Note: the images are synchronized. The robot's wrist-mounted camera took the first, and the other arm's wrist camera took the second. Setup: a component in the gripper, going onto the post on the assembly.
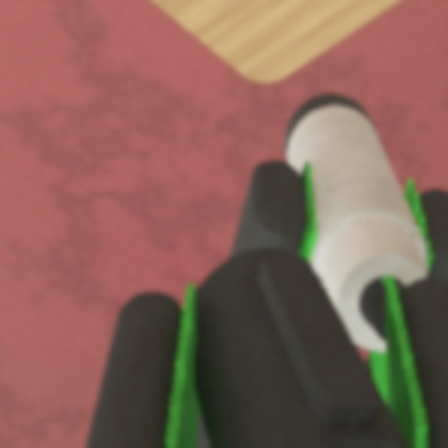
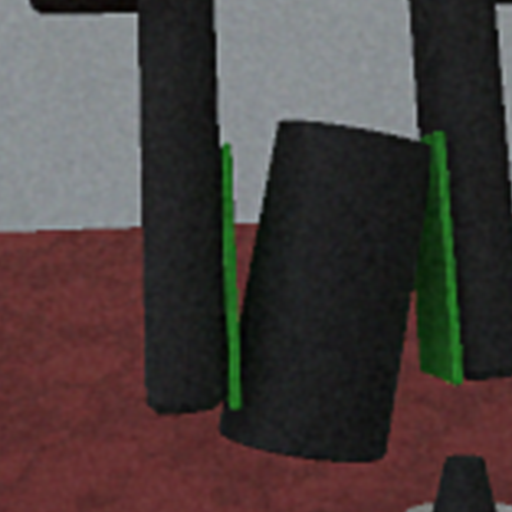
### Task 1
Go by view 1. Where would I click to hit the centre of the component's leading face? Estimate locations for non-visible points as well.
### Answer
[256, 320]

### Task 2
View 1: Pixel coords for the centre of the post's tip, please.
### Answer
[392, 327]

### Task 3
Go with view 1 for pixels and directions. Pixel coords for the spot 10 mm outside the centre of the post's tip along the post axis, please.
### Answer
[411, 383]

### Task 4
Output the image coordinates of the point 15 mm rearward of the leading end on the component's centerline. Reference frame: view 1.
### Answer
[291, 410]

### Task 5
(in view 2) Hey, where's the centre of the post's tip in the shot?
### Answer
[464, 458]

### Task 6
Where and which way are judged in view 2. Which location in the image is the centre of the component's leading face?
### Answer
[301, 444]

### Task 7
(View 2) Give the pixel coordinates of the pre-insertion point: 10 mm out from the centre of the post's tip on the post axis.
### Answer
[464, 352]

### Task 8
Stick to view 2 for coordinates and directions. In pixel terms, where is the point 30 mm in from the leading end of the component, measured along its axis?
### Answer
[356, 142]

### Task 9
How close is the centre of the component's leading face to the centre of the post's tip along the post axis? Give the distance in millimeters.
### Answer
1 mm

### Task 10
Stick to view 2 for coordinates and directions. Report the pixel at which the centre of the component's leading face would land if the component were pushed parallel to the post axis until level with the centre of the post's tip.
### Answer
[301, 459]

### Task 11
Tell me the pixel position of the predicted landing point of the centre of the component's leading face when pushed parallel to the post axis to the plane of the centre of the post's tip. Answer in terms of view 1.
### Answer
[255, 312]

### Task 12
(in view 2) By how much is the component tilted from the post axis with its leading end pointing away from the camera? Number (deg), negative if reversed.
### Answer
-1

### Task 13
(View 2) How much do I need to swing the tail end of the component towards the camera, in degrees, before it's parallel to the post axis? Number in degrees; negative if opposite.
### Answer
1

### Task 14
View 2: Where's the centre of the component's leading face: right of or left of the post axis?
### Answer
Left

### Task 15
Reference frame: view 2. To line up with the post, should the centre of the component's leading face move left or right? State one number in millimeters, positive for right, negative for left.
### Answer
16

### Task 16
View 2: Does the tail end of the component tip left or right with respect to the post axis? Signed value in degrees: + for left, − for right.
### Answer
-9

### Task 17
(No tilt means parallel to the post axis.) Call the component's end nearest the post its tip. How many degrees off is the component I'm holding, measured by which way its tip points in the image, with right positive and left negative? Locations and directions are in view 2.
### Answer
-9°
